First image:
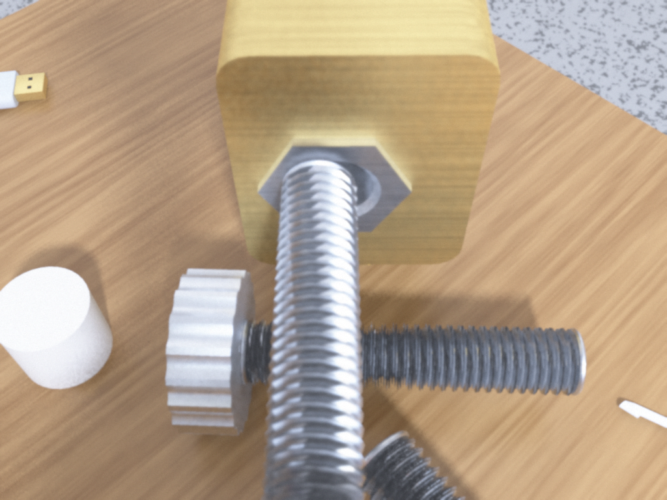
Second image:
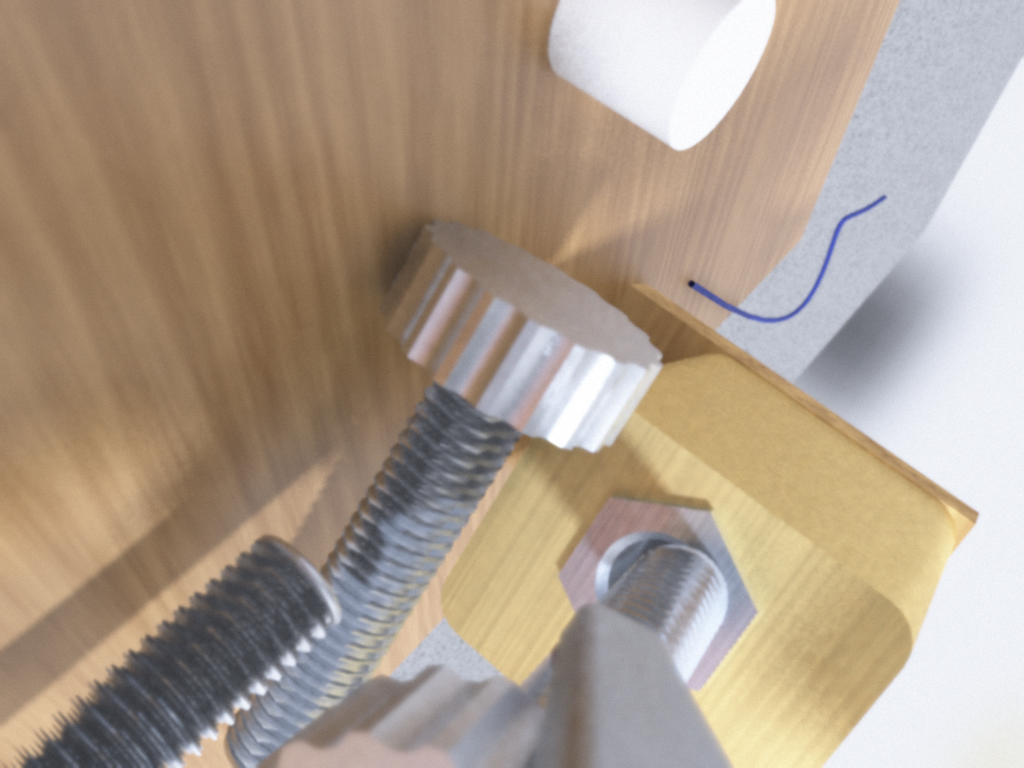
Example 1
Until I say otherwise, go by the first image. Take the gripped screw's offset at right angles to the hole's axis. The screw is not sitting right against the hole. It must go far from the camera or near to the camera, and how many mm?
Far from the camera, by 3.7 mm.
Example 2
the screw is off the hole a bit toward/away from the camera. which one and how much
toward, 3.7 mm
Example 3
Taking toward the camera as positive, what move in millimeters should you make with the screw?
-3.7 mm
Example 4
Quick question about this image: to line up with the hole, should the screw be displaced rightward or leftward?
It should be displaced rightward.
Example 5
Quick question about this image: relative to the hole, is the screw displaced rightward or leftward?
It's displaced leftward.
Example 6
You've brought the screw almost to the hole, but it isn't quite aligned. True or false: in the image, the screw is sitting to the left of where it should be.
True
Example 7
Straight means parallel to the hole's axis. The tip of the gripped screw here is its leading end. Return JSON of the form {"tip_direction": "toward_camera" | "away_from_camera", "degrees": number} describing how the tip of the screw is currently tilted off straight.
{"tip_direction": "away_from_camera", "degrees": 5.0}
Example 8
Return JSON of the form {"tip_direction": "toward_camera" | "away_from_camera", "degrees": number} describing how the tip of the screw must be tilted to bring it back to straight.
{"tip_direction": "toward_camera", "degrees": 5.0}
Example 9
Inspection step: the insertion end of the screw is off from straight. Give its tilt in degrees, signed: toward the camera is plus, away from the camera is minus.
-5.0°
